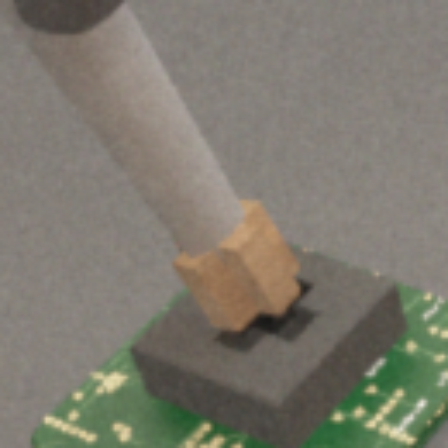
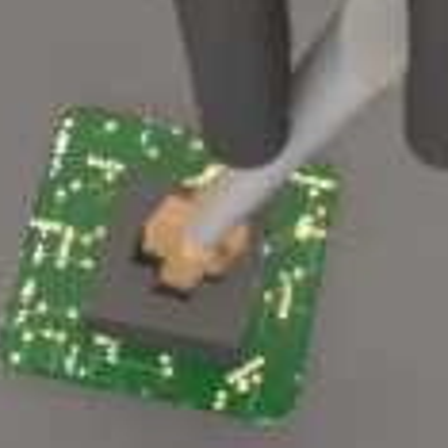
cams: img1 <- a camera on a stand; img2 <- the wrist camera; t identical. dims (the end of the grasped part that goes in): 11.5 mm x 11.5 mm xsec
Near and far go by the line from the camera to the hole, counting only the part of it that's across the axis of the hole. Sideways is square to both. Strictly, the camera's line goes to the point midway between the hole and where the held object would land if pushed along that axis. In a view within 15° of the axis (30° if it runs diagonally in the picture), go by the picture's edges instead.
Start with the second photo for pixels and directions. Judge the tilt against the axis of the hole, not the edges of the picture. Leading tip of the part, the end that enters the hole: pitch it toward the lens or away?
Away
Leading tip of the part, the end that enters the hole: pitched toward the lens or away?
Toward the lens
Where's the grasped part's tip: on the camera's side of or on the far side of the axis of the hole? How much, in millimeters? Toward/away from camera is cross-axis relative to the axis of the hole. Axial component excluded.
0 mm
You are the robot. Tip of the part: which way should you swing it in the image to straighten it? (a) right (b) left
a
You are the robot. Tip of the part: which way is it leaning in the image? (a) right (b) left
b
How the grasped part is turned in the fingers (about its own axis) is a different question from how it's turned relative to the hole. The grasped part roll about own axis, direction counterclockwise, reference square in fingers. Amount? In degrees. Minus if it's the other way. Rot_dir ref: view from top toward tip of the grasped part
-11.1
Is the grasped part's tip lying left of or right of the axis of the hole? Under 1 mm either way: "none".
none
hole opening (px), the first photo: (263,312)
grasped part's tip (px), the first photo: (259,298)
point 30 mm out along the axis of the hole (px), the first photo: (199,122)
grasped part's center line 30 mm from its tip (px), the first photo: (131,104)
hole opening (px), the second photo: (180,255)
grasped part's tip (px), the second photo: (181,250)
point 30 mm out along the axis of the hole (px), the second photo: (190,167)
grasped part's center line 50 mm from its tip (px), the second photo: (320,95)
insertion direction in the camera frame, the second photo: [-0.13, 0.41, 0.90]
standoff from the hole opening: 2 mm
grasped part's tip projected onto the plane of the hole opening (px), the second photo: (180,256)
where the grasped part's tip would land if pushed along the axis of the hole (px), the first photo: (263,311)
